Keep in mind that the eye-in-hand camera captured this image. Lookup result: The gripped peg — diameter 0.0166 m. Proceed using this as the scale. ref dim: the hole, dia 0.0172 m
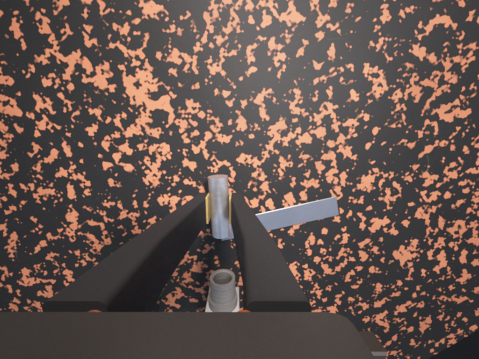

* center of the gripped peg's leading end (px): (221, 233)
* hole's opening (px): (222, 276)
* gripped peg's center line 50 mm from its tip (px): (218, 179)
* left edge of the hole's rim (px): (213, 277)
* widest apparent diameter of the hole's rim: 18 px
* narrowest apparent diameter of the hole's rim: 12 px
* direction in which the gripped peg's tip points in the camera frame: [0.04, 0.97, 0.23]
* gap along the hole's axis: 44 mm
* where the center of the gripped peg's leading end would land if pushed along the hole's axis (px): (222, 277)
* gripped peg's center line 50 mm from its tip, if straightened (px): (220, 178)

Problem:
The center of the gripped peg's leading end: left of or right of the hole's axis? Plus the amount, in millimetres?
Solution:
0 mm
